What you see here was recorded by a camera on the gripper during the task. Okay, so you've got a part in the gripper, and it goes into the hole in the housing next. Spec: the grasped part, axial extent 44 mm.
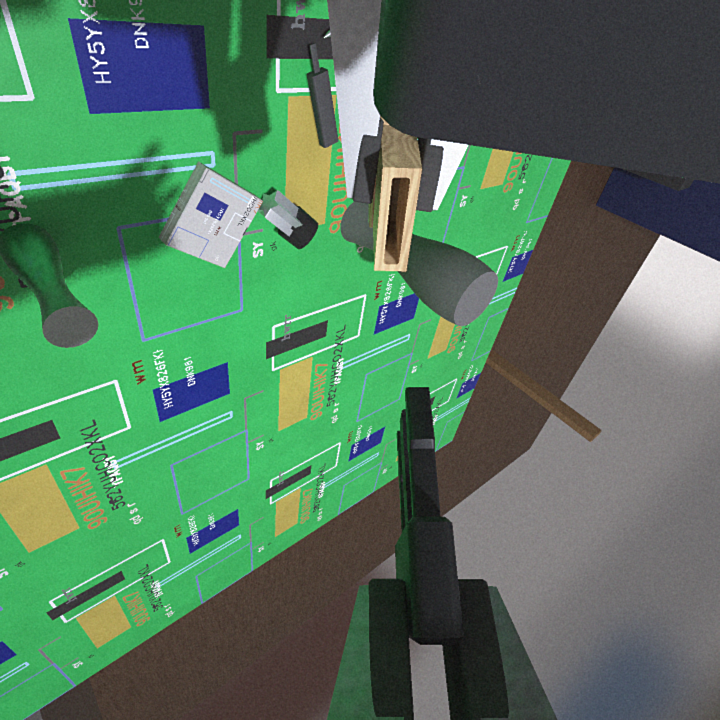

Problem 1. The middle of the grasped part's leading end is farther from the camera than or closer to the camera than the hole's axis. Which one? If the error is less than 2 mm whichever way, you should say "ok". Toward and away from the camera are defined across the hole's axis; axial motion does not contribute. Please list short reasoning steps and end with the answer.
Leading end at (411, 413), hole at (395, 224)
Gap along the axis ≈ 71.3 mm
Pushed straight in, it lands at (395, 223)
Its miss has a component of 0.7 px closer to the camera
Scale that way ≈ 2.62 px/mm
Offset = 0.7 / 2.62 = 0.3 mm
Final answer: ok

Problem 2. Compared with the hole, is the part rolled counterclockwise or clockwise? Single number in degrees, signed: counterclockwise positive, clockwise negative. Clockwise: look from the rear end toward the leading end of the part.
3

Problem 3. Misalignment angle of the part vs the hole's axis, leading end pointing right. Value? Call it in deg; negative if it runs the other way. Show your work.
Leading end at (411, 413)
30 mm back along its center line: (420, 556)
If it were straight, that would be at (422, 551)
The difference has a component of 2.1 px left
At about 5.25 px/mm, that's 2.1 / 5.25 = 0.4 mm
Its rear end leans asin(0.4 / 30) = 1° that way, so its leading end points right
Final answer: 1

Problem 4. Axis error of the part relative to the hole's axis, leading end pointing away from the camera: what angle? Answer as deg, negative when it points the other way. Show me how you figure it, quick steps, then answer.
If it were straight, the part would be seen about 59° from end-on
It's seen about 69° from end-on
Its rear end leans 69 - 59 = 10° farther from the camera, so its leading end points closer to the camera
Final answer: -10
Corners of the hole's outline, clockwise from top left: (392, 177), (410, 177), (398, 264), (383, 264)
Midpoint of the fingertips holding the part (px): (423, 599)
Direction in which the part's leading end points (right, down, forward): [-0.01, -0.88, 0.47]
